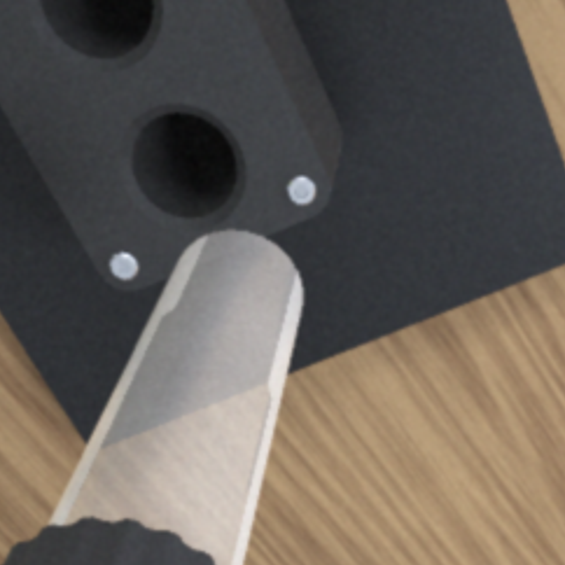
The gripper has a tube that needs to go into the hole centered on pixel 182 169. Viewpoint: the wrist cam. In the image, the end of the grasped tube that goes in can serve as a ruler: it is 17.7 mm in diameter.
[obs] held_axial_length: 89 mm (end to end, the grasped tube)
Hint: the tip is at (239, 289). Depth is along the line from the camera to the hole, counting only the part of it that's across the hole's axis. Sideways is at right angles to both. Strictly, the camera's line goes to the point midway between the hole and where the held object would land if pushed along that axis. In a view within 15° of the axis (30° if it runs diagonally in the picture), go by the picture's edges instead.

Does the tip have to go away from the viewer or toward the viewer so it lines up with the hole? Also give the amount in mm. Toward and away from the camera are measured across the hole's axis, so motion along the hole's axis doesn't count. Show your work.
Tip at (239, 289), hole at (182, 169)
Gap along the axis ≈ 65.9 mm
Pushed straight in, it lands at (285, 166)
Its miss has a component of 54.8 px toward the viewer
Scale that way ≈ 5.22 px/mm
Offset = 54.8 / 5.22 = 10.5 mm
Answer: Away, 10.5 mm
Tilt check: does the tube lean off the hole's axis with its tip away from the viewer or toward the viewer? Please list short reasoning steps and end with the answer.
If it were straight, the tube would be seen about 22° from end-on
It's seen about 24° from end-on
Its back end leans 24 - 22 = 2° away from the viewer, so its tip points toward the viewer
Answer: Toward
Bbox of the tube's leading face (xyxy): [181, 234, 296, 342]
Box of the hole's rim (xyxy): [129, 115, 235, 221]
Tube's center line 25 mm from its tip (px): (211, 368)
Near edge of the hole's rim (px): (205, 123)
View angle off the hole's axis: 18°
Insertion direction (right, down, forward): [-0.03, -0.52, 0.85]
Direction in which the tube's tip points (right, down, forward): [-0.02, -0.55, 0.84]
